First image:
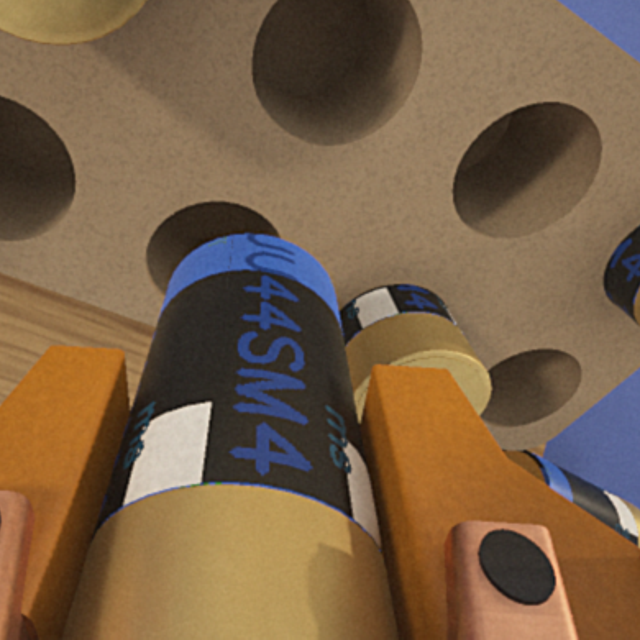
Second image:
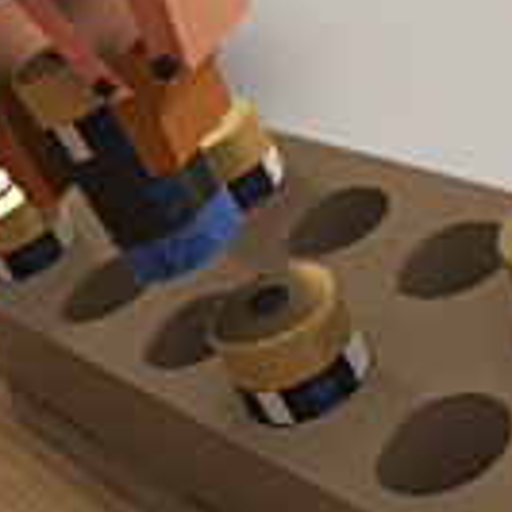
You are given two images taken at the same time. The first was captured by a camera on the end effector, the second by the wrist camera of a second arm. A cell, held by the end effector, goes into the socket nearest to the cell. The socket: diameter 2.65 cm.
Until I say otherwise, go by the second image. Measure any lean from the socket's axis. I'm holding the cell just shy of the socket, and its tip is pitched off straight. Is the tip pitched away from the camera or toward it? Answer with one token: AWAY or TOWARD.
TOWARD
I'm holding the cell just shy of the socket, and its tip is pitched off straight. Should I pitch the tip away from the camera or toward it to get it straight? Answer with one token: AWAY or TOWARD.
AWAY
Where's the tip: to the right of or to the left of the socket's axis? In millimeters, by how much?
6.6 mm right
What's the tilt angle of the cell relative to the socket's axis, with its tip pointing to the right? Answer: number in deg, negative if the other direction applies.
4
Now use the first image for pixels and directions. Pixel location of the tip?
x=250, y=306
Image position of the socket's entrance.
x=216, y=263
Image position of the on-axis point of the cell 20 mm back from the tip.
x=245, y=406
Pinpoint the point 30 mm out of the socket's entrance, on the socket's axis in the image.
x=220, y=383
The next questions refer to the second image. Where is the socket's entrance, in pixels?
x=197, y=329
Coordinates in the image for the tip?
x=188, y=246
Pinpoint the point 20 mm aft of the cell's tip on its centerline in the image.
x=140, y=169
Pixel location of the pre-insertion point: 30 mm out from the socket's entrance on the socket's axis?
x=137, y=217
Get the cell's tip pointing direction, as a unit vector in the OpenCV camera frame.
[0.48, 0.76, 0.44]
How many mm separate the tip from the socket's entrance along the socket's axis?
18.6 mm
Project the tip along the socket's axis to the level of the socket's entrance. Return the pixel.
x=224, y=315
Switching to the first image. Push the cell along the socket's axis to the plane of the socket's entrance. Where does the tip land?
x=242, y=243
